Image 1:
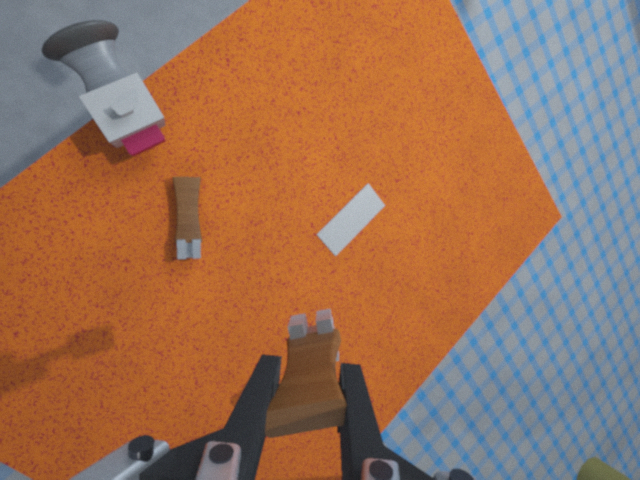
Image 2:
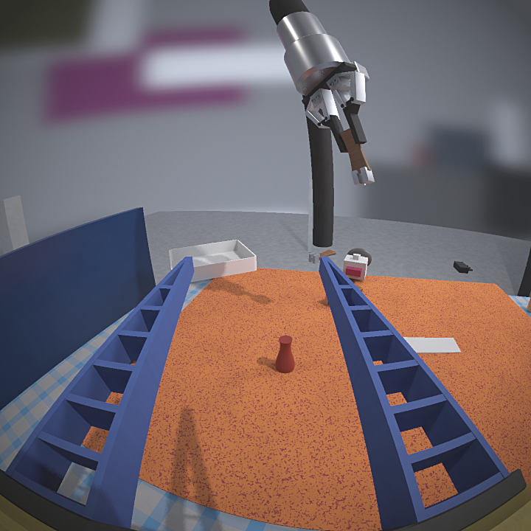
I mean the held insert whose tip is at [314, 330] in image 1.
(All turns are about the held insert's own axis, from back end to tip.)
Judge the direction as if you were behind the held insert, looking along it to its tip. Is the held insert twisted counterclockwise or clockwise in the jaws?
counterclockwise

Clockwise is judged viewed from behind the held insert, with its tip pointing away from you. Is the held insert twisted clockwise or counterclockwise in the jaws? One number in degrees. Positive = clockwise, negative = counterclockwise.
-17.2

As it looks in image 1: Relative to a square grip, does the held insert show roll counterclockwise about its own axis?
yes

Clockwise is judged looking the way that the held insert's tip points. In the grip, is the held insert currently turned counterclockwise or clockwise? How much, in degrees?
17.2 degrees counterclockwise
